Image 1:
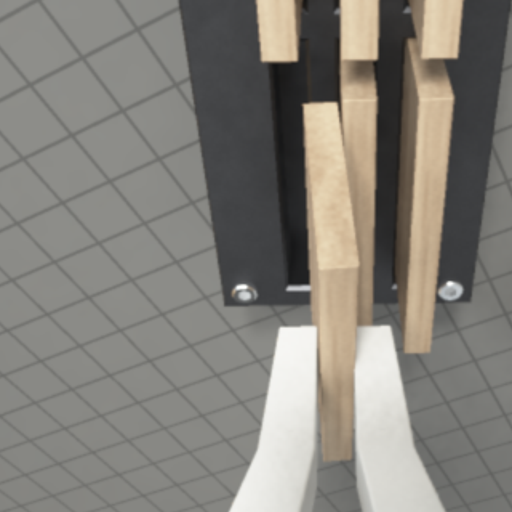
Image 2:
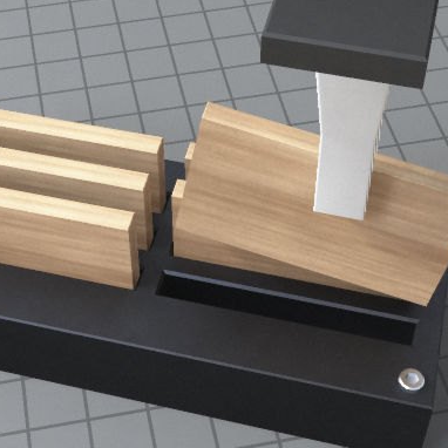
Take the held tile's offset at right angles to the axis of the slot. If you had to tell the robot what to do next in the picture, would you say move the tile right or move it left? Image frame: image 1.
I'd say move it left.
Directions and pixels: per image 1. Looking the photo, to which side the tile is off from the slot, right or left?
Right
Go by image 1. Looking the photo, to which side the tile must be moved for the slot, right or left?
Left
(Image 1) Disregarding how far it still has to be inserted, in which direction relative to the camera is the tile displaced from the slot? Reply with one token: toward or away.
away
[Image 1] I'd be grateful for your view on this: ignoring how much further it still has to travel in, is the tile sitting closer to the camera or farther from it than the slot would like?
farther
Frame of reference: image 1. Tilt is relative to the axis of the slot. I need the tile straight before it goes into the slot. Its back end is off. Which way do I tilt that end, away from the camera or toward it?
Toward the camera.
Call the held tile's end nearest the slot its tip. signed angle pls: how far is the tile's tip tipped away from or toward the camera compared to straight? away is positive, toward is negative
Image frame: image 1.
-10°
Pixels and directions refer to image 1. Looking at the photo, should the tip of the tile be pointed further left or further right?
It should be pointed further right.
